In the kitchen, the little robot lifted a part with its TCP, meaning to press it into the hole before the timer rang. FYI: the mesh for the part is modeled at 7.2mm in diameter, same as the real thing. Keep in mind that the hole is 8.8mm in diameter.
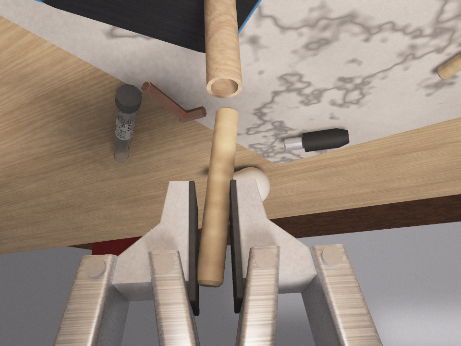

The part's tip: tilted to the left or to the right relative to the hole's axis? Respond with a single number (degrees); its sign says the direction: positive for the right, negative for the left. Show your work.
Tip at (227, 111)
50 mm back along its center line: (209, 278)
If it were straight, that would be at (237, 278)
The difference has a component of 27.9 px to the left
At about 3.95 px/mm, that's 27.9 / 3.95 = 7.1 mm
Its rear end leans asin(7.1 / 50) = 8° that way, so its tip points to the right
=> +8
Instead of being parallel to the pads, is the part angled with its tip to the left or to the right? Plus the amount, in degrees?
right, 8°
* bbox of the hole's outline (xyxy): [210, 78, 238, 95]
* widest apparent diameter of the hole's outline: 27 px
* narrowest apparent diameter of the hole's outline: 17 px
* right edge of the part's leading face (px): (236, 112)
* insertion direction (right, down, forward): [-0.05, -0.91, 0.41]
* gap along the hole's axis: 9.7 mm
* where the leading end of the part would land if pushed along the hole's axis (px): (226, 85)
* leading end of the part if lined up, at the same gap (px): (225, 113)
